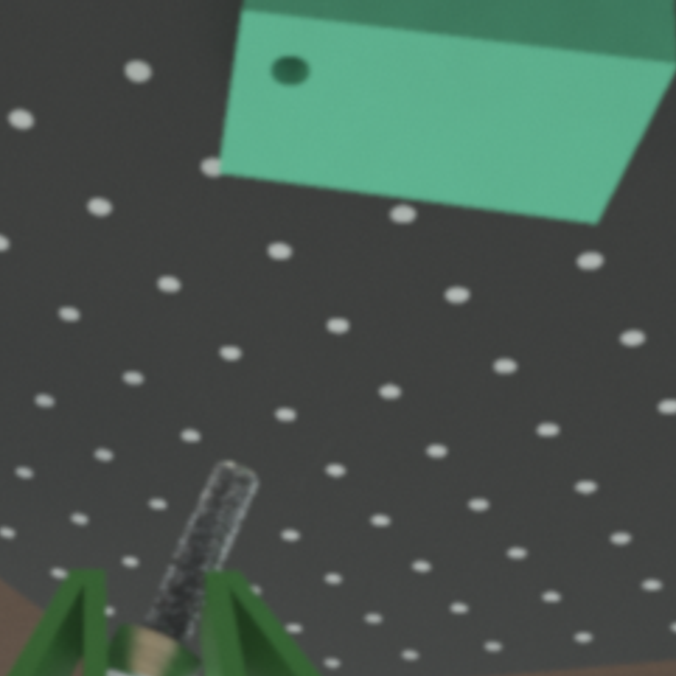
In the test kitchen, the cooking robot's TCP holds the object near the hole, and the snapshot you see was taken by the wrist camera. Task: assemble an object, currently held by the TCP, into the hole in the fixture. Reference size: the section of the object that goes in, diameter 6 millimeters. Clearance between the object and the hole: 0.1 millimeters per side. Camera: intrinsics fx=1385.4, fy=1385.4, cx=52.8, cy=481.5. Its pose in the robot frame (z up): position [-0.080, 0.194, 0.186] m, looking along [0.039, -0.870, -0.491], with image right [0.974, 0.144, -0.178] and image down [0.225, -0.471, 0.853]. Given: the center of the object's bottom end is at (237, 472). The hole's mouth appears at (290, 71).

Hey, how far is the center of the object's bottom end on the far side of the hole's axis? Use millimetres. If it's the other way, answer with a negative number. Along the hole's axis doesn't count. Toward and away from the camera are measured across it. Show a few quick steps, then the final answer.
Tip at (237, 472), hole at (290, 71)
Gap along the axis ≈ 74.6 mm
Pushed straight in, it lands at (291, 63)
Its miss has a component of 7.4 px toward the camera
Scale that way ≈ 4.95 px/mm
Offset = 7.4 / 4.95 = 1.5 mm
Final answer: -1.5

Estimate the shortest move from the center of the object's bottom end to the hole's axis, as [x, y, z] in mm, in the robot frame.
[0.2, -1.5, 0.0]

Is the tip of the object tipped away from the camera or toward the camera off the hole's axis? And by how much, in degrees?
9° toward

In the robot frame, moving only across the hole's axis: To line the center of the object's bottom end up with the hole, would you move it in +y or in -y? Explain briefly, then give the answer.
Move right ≈ -0.1 mm, along [0.98, 0.19, 0.00]
Move away from the camera ≈ 1.5 mm, along [0.19, -0.98, 0.00]
y: -0.1 × 0.19 + 1.5 × -0.98 = -1.5 mm
Final answer: -y

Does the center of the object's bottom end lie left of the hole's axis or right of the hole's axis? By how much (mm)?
0.1 mm right

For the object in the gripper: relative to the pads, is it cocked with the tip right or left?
right

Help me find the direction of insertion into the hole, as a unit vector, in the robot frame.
[0.00, 0.00, -1.00]

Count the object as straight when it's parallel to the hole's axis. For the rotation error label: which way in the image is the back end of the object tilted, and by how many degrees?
Left, 16°
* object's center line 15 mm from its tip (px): (191, 575)
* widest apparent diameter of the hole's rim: 40 px
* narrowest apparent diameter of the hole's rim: 30 px
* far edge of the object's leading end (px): (237, 481)
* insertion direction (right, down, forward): [0.18, -0.85, 0.49]
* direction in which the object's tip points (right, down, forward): [0.42, -0.86, 0.29]
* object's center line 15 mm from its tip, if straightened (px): (223, 576)
